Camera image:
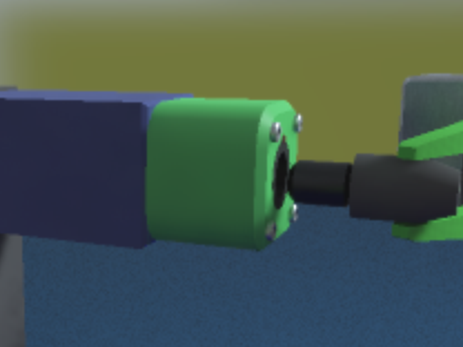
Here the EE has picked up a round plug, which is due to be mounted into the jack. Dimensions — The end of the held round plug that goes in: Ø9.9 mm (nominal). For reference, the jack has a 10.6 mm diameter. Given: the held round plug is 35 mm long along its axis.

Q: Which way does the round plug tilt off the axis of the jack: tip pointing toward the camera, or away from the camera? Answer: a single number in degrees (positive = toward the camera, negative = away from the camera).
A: 0
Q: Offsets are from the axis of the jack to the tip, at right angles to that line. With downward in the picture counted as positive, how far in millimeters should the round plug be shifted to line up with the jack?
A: -1 mm
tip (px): (290, 181)
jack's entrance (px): (281, 175)
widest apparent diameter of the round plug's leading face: 30 px
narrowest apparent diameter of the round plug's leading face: 7 px
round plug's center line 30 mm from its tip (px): (433, 191)
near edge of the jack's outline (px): (275, 174)
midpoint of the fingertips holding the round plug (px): (403, 192)
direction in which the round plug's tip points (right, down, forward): [-0.89, -0.10, 0.44]
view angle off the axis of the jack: 77°
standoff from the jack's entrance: 2 mm
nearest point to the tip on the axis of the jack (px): (290, 175)
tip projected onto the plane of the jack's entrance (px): (282, 180)
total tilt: 0°
